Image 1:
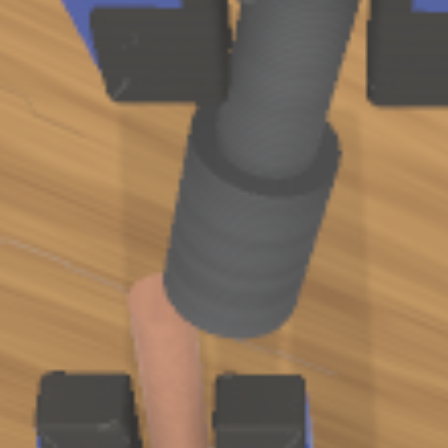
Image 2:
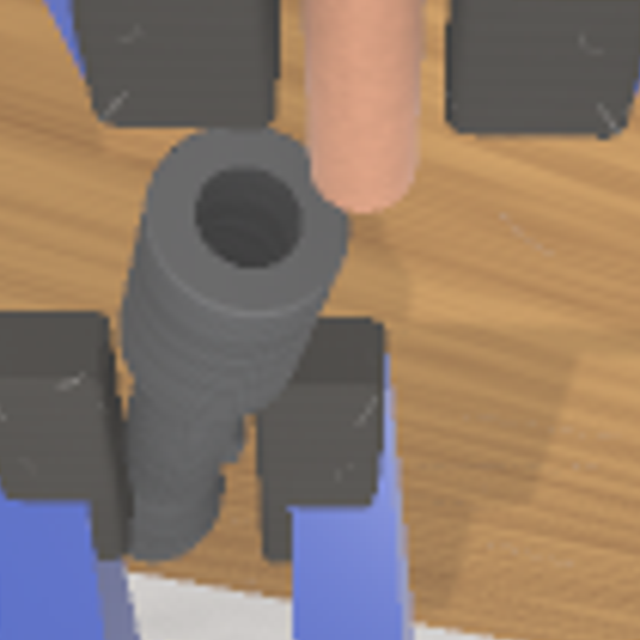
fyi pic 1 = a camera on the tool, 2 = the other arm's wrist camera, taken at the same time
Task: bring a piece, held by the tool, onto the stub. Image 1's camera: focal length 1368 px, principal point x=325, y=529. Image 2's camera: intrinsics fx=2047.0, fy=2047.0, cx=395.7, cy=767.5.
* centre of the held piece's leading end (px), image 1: x=230, y=287
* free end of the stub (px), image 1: x=160, y=298
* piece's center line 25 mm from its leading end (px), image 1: x=285, y=61
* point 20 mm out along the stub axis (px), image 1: x=138, y=130
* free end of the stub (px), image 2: x=363, y=163
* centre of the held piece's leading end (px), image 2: x=248, y=217
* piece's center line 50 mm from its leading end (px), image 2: x=156, y=491
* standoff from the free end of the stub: 3.5 mm
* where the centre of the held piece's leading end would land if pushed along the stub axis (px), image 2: x=245, y=187
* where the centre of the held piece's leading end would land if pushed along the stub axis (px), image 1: x=232, y=313

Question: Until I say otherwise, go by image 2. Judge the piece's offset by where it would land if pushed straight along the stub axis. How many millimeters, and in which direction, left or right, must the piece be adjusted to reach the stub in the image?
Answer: 6.6 mm, right

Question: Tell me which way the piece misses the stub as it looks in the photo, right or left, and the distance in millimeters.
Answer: Left, 6.6 millimeters

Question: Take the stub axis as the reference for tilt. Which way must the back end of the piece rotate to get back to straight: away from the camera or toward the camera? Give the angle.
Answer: Toward the camera, 2°

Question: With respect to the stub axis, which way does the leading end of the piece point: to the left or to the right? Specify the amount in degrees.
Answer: right, 12°

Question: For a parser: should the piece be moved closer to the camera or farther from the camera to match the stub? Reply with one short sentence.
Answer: It should be moved farther from the camera.

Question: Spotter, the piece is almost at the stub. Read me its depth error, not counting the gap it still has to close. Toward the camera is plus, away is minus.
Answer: +1.1 mm
